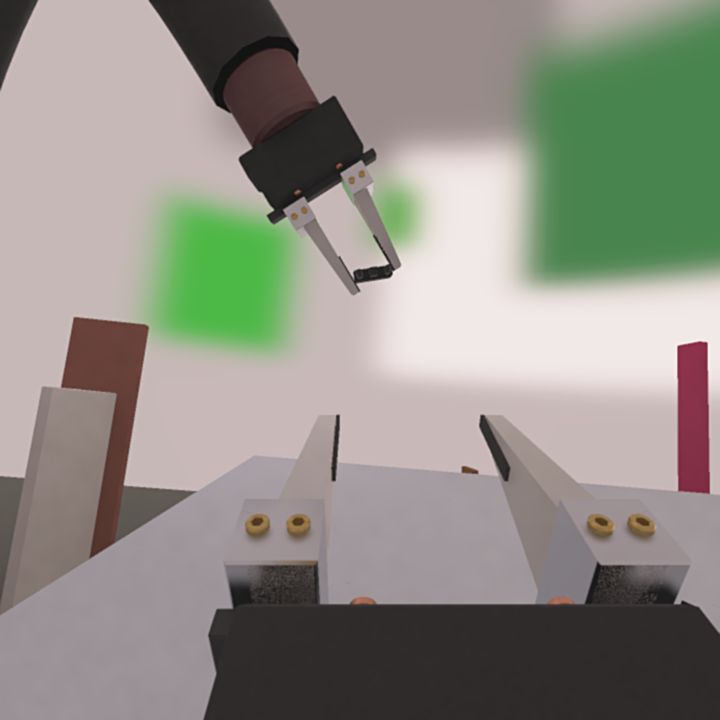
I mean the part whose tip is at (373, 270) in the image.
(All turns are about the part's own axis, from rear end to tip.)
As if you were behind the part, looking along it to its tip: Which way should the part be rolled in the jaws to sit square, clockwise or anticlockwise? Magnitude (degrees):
22° clockwise
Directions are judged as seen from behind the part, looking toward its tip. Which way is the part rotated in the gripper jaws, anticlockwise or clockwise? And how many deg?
22° anticlockwise
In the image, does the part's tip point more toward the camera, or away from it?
toward
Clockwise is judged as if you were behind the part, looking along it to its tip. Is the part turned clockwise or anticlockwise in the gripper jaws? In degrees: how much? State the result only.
22° anticlockwise
